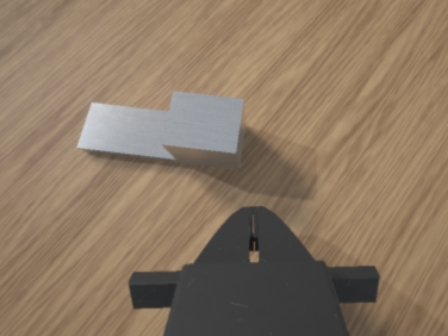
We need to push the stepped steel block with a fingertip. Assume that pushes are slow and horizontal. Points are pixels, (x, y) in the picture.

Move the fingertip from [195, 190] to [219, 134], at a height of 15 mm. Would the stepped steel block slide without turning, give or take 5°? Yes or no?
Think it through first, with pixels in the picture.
In the picture, it goes mostly up.
The center of mass is at [187, 133].
The push's line passes right of the center of mass.
Pushing up, right of the center of mass, turns it counterclockwise.
Answer: No
